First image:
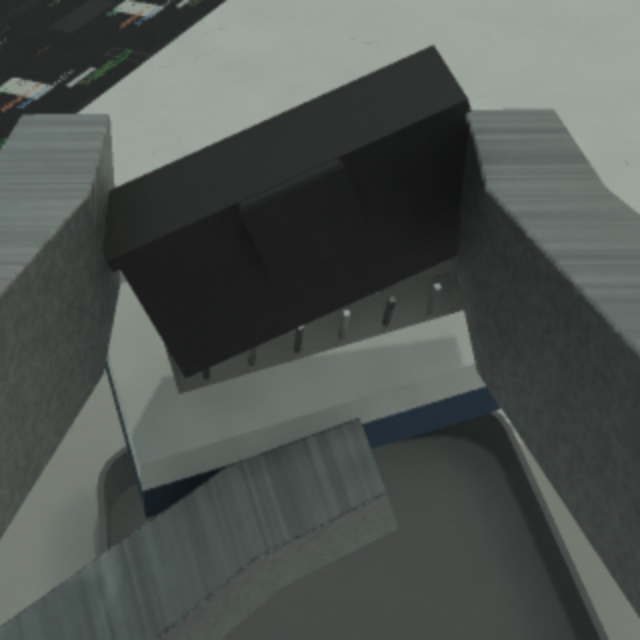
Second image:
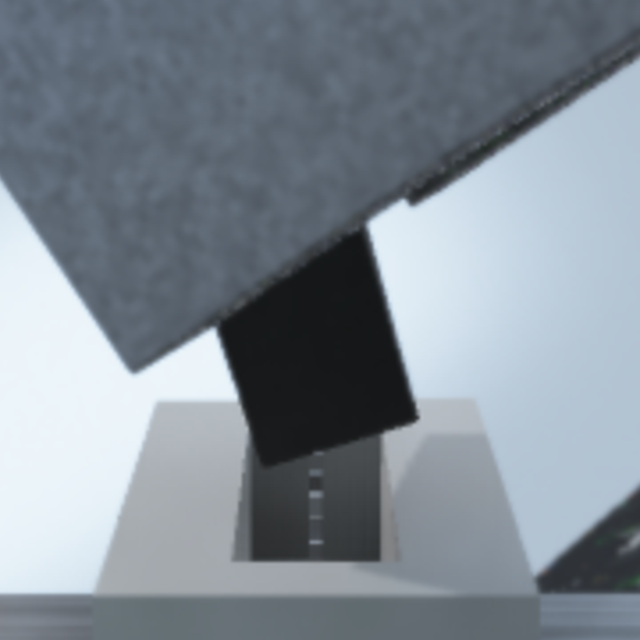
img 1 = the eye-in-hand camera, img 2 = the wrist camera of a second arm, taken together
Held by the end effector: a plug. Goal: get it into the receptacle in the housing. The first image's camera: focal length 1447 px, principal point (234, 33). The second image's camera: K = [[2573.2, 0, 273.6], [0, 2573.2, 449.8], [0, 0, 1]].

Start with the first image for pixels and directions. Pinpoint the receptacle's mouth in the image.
(324, 314)
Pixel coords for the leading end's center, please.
(330, 281)
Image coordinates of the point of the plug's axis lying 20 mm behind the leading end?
(284, 175)
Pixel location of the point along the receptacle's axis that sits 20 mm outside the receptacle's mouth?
(337, 245)
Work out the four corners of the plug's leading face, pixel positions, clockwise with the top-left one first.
(166, 323), (468, 186), (499, 238), (186, 380)
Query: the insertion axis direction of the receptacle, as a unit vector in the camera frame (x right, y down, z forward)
[-0.02, 0.54, 0.84]
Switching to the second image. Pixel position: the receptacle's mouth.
(315, 480)
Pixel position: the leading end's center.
(315, 310)
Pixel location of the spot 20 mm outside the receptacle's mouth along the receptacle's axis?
(315, 141)
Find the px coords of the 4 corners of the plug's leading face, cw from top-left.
(232, 220), (356, 182), (421, 424), (263, 471)
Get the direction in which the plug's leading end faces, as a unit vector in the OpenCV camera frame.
[0.29, 0.86, 0.41]
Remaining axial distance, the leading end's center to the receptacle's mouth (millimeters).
10.2 mm
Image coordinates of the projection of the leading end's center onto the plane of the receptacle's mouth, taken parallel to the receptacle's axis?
(315, 480)
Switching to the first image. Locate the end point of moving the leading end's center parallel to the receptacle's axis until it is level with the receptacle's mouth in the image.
(324, 314)
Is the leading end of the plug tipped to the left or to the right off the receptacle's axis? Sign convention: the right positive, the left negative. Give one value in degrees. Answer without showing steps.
20
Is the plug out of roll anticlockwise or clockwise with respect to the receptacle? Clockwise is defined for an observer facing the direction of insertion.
anticlockwise
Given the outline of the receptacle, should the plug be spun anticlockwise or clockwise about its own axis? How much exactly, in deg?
clockwise, 2 degrees
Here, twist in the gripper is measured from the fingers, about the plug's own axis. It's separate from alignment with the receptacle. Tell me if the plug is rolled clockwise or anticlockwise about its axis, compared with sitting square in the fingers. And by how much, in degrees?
anticlockwise, 19 degrees
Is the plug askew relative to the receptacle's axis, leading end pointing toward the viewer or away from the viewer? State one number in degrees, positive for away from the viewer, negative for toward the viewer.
-8
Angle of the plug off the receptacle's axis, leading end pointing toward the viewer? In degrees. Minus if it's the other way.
8
